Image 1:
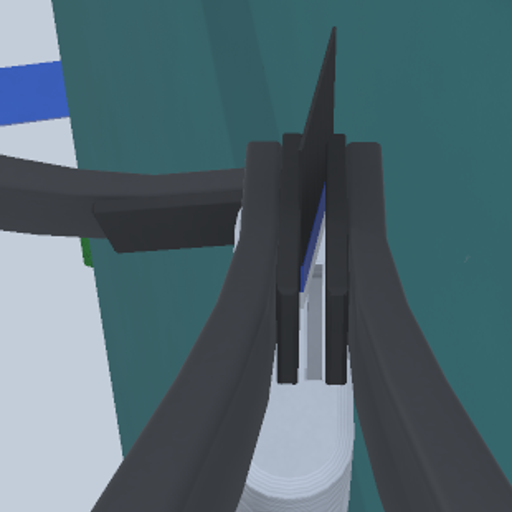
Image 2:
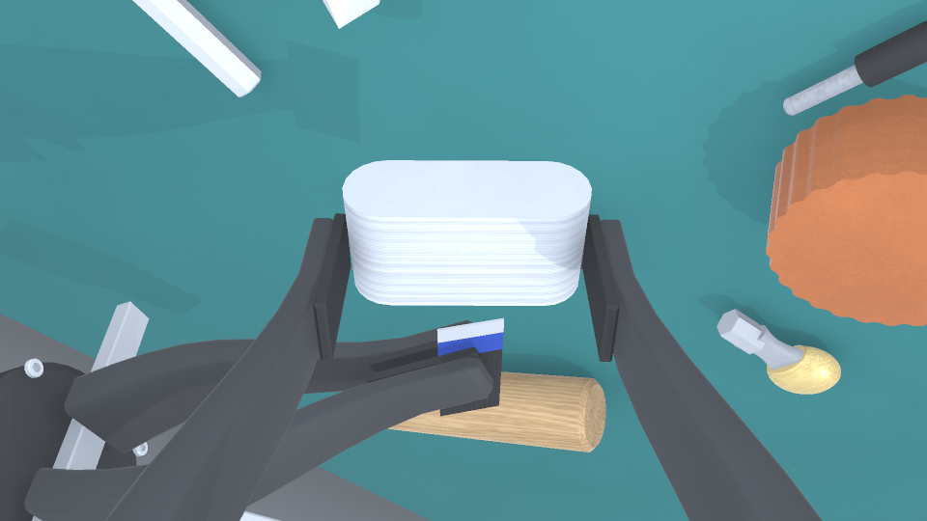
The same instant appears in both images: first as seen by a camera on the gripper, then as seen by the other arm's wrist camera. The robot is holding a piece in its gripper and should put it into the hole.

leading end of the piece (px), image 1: [315, 252]
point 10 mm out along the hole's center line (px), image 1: [315, 282]
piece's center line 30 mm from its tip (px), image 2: [469, 404]
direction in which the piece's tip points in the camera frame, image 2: [0.00, -0.70, -0.72]
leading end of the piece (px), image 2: [470, 324]
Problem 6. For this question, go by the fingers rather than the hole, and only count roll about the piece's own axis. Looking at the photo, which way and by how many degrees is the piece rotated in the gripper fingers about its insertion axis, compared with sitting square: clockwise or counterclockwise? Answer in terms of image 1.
clockwise, 12°
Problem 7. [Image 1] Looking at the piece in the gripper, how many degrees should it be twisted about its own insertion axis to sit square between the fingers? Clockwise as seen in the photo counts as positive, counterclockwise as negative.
-12°
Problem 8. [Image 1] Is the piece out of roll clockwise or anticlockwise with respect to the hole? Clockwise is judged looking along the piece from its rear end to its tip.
clockwise
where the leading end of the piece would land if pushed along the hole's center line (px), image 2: [471, 272]
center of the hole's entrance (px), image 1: [314, 319]
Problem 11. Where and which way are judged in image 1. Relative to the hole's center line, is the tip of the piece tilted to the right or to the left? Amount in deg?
0°
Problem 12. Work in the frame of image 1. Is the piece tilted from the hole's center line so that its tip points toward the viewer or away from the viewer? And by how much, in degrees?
0°
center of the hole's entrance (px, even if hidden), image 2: [468, 272]
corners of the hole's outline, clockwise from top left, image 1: [308, 263], [322, 263], [321, 378], [306, 378]
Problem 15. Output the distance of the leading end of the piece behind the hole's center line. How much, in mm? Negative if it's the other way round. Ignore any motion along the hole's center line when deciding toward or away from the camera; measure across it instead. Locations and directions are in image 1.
1
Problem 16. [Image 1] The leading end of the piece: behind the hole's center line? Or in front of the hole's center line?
behind
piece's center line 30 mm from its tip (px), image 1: [317, 101]
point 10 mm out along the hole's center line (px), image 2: [468, 305]
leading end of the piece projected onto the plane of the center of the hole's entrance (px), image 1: [314, 315]
